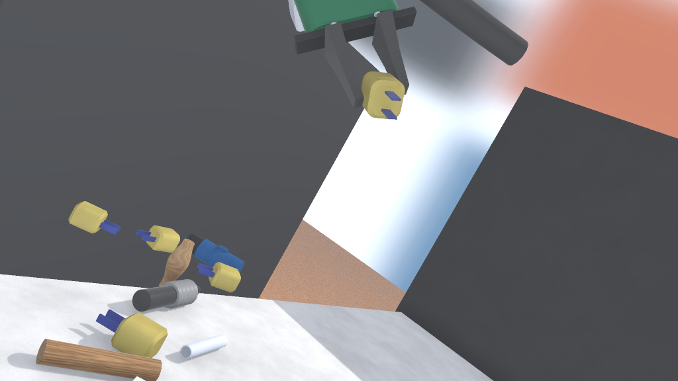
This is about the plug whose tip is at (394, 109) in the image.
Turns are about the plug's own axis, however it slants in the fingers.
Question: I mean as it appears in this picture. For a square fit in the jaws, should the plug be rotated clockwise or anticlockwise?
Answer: Anticlockwise
